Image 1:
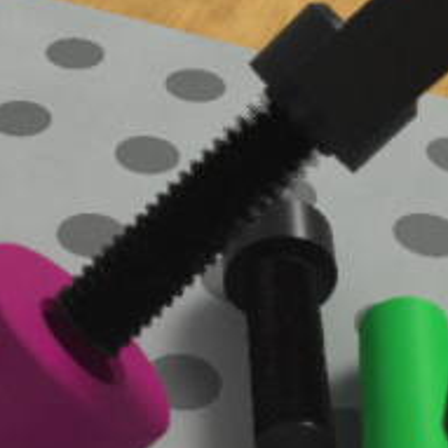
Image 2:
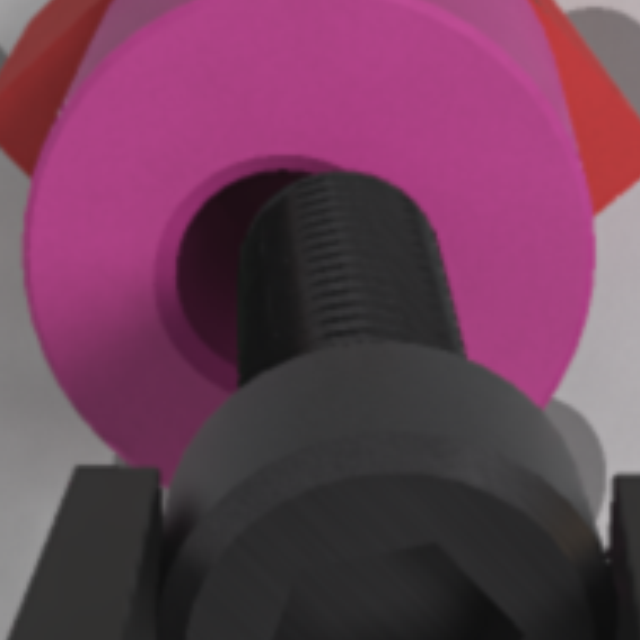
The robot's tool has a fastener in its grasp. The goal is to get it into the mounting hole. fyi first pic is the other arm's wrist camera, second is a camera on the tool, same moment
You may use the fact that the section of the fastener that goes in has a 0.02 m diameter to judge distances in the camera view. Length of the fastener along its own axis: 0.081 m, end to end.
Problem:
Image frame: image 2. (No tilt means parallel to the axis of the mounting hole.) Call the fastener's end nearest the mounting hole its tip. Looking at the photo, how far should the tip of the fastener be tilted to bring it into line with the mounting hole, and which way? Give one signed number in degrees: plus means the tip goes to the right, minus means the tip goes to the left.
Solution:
3°
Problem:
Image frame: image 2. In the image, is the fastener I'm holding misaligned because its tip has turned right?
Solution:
No
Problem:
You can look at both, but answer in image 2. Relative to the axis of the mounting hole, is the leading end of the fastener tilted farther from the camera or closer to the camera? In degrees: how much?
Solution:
0 degrees
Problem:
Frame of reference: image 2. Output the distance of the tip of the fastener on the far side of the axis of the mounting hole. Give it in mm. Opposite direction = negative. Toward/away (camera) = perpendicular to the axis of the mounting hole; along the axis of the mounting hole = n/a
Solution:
-2.4
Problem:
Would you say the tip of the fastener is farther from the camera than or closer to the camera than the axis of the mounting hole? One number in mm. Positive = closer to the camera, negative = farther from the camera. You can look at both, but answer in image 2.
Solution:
2.4
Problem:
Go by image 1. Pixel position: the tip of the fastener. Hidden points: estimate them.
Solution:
(84,326)
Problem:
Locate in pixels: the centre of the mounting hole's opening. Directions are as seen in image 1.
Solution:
(84,341)
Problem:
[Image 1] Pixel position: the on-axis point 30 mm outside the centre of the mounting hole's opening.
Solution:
(184,247)
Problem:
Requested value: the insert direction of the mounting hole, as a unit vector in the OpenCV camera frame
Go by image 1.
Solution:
[-0.67, 0.64, 0.38]
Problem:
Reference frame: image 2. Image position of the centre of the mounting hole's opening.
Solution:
(284,282)
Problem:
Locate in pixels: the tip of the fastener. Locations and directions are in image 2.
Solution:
(339,265)
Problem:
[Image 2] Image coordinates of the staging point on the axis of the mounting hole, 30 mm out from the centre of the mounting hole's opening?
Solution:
(270,397)
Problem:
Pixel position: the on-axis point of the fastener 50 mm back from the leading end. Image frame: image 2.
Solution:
(365,471)
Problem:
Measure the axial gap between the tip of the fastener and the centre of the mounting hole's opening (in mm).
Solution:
0.7 mm
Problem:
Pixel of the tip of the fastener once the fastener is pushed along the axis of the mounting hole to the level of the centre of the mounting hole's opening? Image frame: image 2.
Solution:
(339,262)
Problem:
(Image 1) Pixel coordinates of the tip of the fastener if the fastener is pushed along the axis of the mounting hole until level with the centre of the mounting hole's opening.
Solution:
(82,328)
